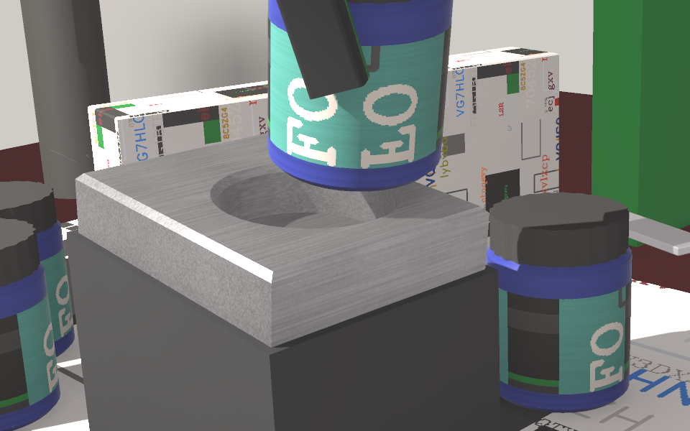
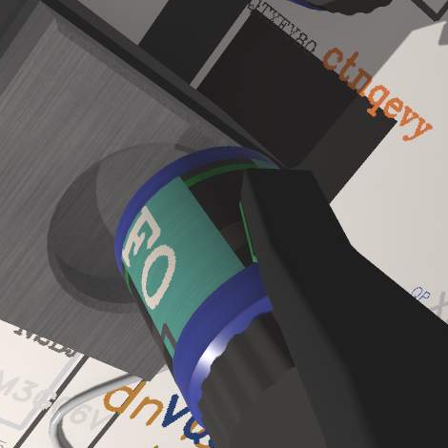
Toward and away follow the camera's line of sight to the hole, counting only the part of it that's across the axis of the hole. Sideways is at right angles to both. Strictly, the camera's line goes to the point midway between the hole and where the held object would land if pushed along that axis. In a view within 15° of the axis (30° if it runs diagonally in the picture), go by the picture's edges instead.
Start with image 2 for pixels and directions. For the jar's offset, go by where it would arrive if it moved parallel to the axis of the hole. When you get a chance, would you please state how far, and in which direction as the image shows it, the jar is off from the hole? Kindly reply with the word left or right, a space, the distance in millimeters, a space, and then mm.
right 13.3 mm
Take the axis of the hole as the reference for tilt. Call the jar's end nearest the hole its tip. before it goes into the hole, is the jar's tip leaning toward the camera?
yes
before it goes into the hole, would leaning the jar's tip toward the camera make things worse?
yes
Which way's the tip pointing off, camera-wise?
Toward the camera.
